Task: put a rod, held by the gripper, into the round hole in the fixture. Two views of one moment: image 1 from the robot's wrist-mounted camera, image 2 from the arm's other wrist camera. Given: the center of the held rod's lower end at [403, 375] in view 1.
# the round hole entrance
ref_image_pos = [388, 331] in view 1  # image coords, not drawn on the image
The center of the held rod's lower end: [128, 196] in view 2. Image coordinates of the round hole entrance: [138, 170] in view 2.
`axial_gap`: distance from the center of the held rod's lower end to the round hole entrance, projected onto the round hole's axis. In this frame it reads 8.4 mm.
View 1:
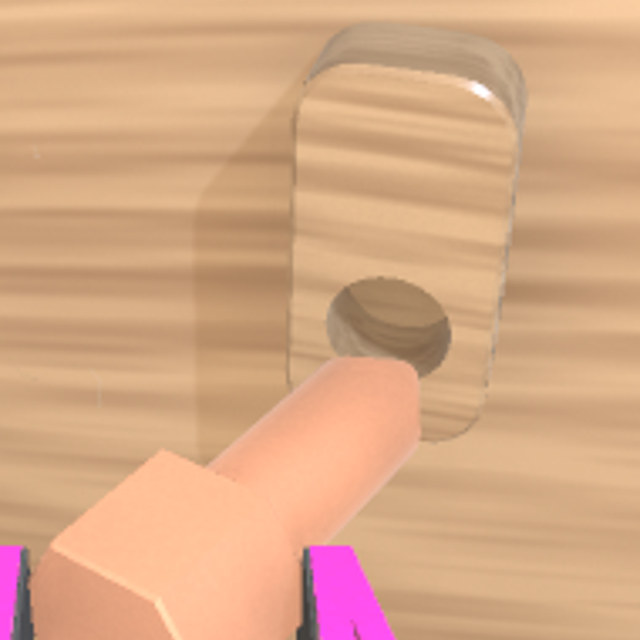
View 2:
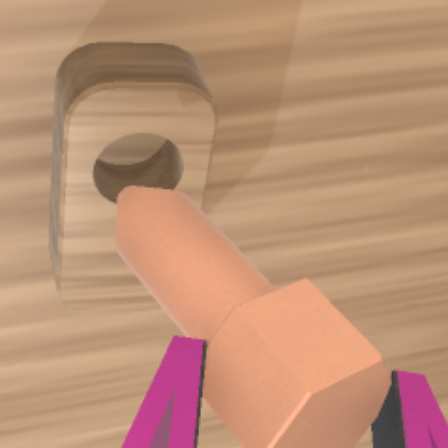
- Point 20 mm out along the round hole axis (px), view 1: [359, 422]
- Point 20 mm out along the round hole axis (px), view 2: [159, 239]
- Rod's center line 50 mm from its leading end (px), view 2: [293, 382]
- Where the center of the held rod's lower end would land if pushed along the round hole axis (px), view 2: [120, 168]
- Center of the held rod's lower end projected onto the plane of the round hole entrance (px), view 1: [413, 338]

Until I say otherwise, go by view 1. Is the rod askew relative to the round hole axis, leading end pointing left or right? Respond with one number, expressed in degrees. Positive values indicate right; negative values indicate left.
20

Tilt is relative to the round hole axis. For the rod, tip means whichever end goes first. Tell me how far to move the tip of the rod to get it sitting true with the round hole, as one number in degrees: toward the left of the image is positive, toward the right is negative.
20°

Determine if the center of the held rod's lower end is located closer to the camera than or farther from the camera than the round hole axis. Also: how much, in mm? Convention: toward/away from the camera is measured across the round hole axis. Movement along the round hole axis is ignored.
0.0 mm

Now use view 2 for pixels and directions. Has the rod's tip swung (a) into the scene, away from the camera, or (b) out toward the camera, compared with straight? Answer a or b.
b

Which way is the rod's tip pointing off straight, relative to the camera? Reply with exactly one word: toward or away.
toward
